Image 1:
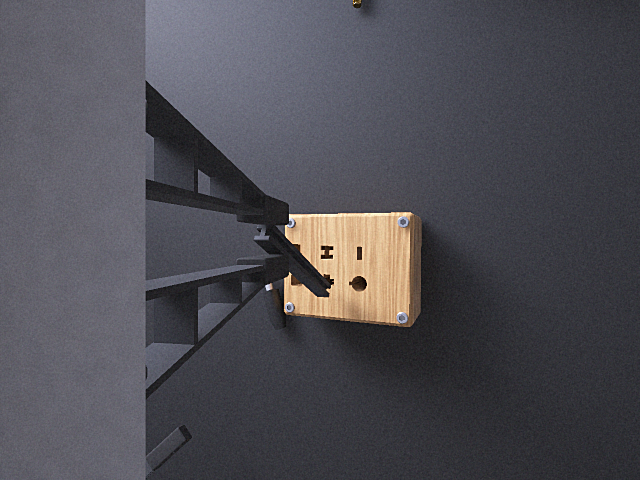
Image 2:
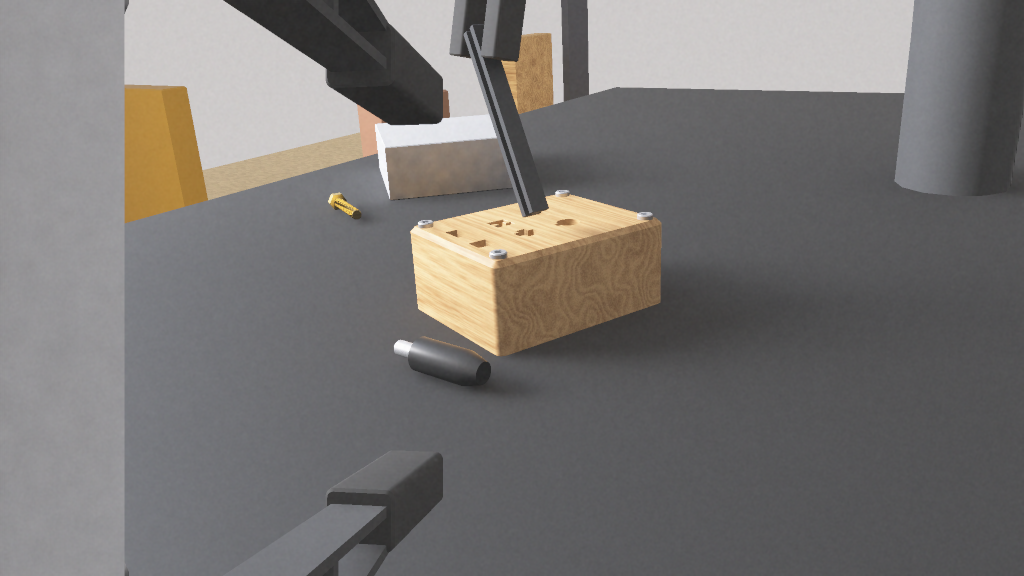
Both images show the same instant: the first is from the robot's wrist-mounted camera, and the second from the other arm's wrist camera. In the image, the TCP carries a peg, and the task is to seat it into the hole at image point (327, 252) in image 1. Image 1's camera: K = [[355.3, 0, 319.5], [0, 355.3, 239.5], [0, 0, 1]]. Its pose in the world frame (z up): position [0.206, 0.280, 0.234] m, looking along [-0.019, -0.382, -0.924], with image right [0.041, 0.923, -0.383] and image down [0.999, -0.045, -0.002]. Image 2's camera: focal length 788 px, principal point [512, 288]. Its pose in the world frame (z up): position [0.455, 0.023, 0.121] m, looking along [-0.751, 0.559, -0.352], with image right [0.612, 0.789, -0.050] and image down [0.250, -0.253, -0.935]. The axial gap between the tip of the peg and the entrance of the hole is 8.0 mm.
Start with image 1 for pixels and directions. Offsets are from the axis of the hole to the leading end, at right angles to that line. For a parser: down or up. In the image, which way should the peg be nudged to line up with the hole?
up
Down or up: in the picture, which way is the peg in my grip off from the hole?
down
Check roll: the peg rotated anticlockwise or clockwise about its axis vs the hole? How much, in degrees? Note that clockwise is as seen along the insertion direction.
Anticlockwise, 1 degree
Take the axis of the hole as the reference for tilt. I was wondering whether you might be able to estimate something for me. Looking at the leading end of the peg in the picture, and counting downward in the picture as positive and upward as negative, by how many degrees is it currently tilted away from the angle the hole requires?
+26°
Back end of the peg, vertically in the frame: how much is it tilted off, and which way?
26°, up
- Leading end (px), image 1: [324, 291]
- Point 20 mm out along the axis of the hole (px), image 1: [313, 253]
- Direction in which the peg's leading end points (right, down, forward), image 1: [0.35, 0.45, 0.82]
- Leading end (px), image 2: [535, 213]
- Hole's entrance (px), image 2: [500, 223]
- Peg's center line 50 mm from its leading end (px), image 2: [495, 87]
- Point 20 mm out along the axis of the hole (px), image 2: [498, 173]
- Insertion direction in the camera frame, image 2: [0.05, 0.93, 0.35]
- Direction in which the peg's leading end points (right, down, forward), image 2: [0.31, 0.95, -0.03]
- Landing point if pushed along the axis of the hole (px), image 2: [536, 234]
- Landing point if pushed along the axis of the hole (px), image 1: [329, 289]
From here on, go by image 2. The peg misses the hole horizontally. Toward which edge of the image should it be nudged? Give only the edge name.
left
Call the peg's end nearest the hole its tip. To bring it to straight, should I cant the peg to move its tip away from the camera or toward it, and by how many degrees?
Tip away from the camera, 22°
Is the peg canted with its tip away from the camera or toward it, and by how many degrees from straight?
Tip toward the camera, 22°
